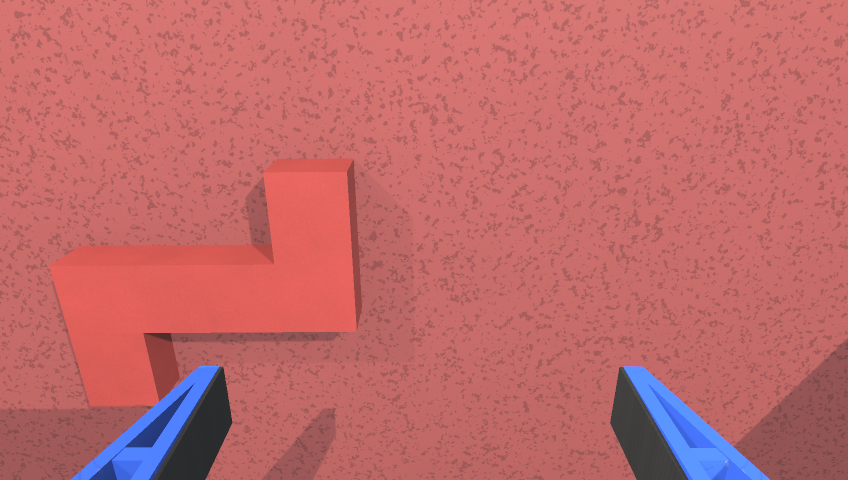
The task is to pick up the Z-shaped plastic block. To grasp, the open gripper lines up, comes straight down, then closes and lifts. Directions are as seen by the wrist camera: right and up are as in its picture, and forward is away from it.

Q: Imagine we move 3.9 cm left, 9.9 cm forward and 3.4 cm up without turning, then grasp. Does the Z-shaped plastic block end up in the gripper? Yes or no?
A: Yes

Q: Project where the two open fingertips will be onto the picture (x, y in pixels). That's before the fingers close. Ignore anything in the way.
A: (219, 224) and (412, 225)
